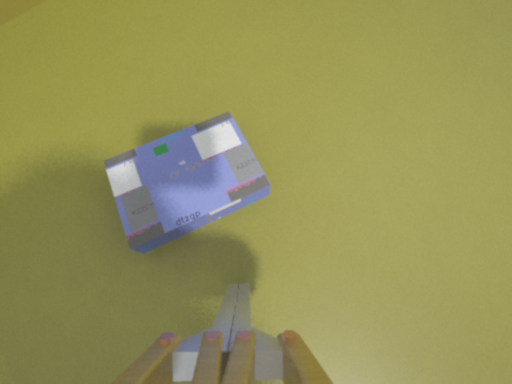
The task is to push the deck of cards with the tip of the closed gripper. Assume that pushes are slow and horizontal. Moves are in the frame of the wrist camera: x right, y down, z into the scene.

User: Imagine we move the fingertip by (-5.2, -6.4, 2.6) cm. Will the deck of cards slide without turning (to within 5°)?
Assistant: No.

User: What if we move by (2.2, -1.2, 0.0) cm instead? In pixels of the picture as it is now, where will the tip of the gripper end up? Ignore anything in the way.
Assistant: (281, 269)
